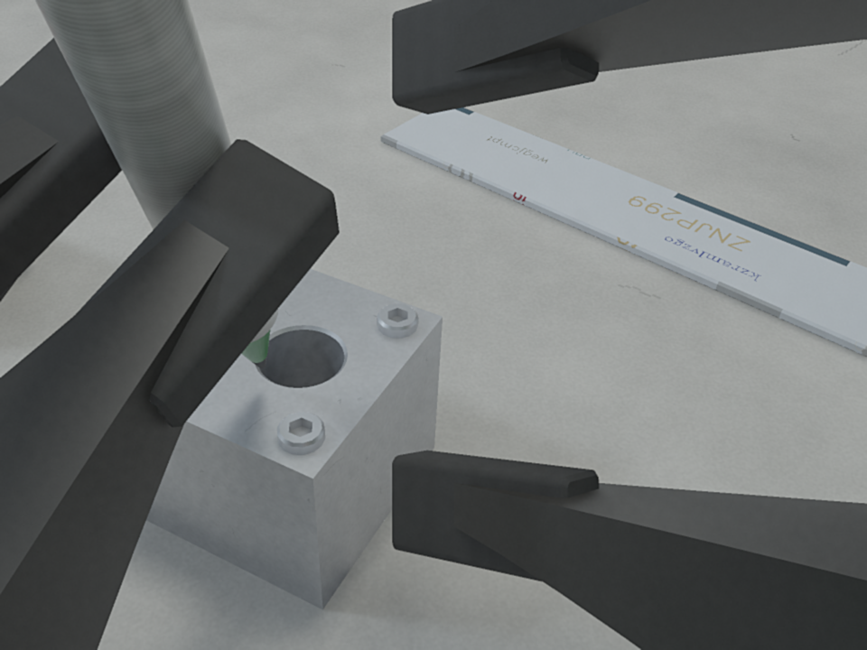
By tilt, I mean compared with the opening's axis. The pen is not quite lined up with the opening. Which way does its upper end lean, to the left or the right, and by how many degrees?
To the left, 5°

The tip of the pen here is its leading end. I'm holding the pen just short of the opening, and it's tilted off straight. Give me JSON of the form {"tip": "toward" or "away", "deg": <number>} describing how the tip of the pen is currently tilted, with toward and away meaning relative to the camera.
{"tip": "away", "deg": 25}

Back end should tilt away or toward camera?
away

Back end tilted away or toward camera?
toward

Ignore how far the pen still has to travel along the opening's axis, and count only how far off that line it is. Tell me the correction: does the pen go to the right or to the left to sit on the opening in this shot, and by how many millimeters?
To the right, 5.9 millimeters

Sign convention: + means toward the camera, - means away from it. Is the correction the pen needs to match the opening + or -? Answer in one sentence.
The correction is -.

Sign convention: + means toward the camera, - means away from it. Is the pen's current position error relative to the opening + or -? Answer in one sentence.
The error is +.

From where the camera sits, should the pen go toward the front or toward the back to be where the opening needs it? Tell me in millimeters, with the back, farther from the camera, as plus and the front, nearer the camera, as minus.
+6.8 mm
